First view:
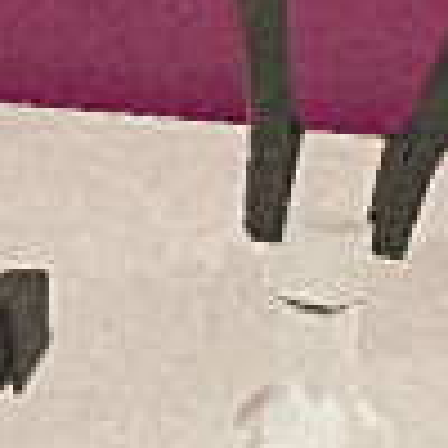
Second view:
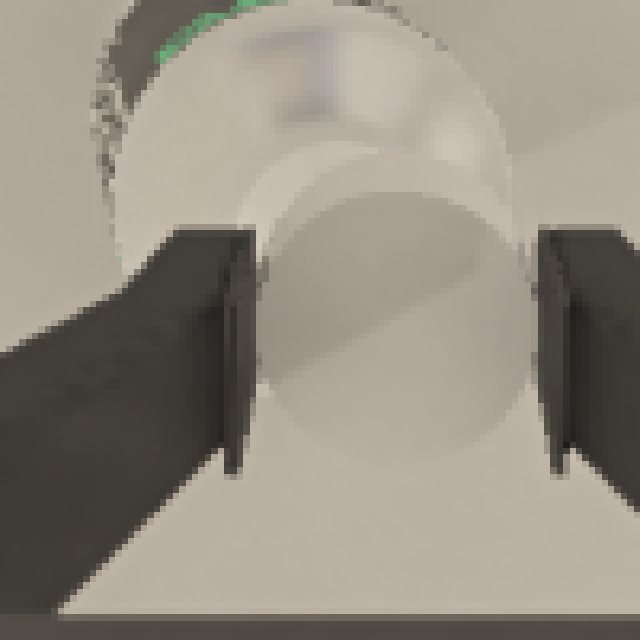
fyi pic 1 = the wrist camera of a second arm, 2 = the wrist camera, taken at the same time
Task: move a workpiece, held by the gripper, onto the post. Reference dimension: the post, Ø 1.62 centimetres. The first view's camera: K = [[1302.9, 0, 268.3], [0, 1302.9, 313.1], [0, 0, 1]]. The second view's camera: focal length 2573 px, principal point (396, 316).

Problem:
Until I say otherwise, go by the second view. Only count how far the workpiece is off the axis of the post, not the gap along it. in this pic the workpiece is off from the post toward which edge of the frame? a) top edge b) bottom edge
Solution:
a
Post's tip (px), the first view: (320, 298)
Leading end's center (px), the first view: (311, 288)
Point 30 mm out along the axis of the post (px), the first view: (329, 156)
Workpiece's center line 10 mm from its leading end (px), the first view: (321, 242)
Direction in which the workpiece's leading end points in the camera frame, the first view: [-0.19, 0.92, 0.34]
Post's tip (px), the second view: (362, 285)
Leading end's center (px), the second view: (396, 279)
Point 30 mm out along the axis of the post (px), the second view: (426, 392)
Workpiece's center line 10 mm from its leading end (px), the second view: (396, 312)
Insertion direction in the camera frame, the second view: [-0.15, -0.24, 0.96]
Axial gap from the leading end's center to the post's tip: 2.6 mm
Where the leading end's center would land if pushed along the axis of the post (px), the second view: (391, 271)
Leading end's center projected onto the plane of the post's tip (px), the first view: (310, 300)
